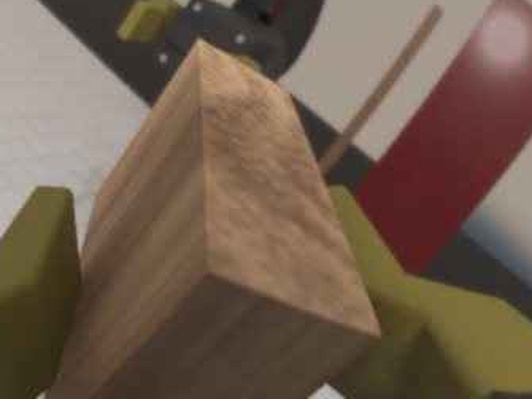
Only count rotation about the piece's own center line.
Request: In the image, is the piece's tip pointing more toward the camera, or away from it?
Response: away
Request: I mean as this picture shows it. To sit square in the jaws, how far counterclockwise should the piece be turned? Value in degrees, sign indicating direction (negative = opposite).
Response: 32
